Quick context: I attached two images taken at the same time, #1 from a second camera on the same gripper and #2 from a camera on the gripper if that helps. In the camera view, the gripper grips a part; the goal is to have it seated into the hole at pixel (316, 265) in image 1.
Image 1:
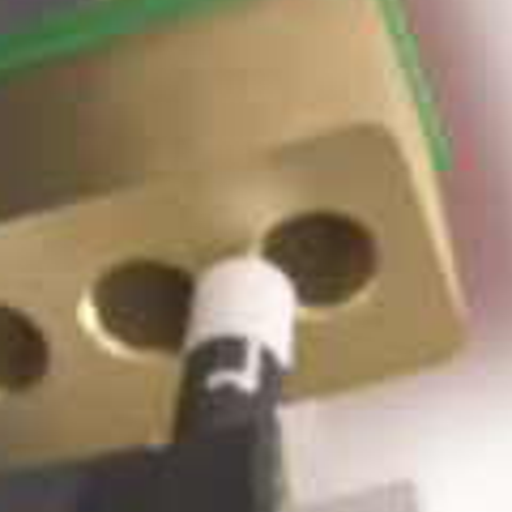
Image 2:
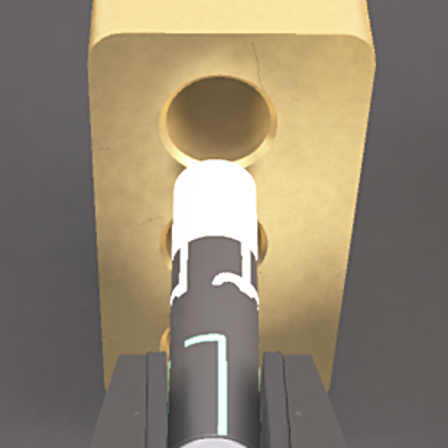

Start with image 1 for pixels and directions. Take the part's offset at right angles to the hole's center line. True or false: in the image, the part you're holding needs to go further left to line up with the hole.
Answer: False

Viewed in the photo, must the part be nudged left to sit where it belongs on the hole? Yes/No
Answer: No

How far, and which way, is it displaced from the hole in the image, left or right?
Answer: 8.0 mm left

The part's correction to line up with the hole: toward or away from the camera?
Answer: Toward

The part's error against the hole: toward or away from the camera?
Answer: Away

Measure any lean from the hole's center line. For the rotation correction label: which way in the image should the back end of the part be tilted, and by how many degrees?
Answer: Right, 3°

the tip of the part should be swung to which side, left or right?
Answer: left

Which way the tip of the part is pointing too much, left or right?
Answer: It points too much to the right.
